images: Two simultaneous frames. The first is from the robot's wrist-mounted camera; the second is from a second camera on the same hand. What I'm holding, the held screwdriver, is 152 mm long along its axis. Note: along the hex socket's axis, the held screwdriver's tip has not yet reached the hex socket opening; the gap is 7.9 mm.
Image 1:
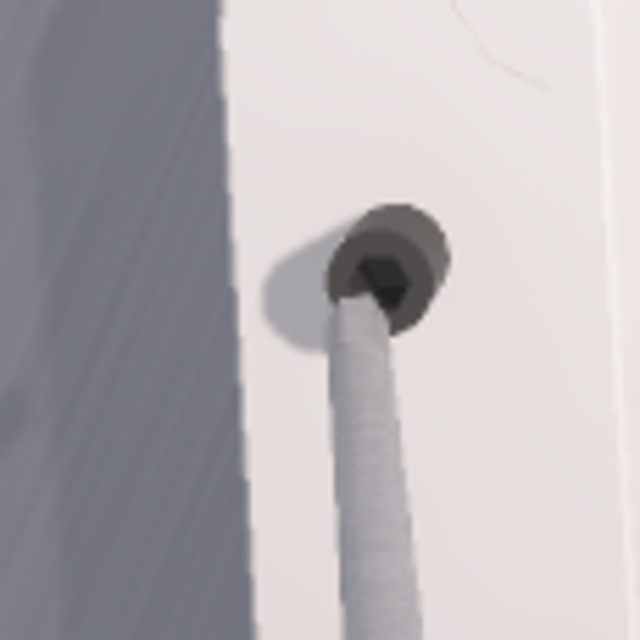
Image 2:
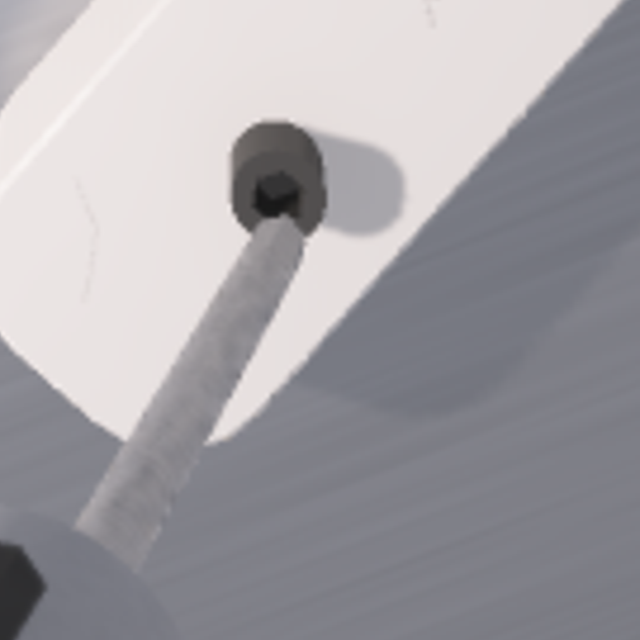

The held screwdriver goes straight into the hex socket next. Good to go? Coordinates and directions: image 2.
Not yet. Tilt the held screwdriver's tail end 10° right and 9° away from the camera, pivoting on its tip. Twist it 2° counterclockwise, as seen from its tail end. Then guide it straight in.

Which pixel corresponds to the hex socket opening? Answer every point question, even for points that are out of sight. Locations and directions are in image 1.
(379, 283)

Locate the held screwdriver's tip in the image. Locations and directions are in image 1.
(356, 322)

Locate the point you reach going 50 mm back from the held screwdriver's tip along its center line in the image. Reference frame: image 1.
(382, 625)

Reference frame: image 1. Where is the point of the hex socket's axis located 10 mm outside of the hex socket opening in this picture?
(348, 332)

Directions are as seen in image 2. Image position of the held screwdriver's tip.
(281, 241)

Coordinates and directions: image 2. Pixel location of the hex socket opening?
(278, 198)

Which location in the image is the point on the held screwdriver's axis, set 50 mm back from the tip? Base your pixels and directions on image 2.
(150, 470)

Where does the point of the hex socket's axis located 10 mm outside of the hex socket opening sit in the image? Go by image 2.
(282, 255)

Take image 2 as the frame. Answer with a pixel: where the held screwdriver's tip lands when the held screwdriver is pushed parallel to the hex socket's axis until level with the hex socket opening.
(277, 196)

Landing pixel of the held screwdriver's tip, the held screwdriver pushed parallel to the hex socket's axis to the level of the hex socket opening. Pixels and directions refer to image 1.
(381, 283)
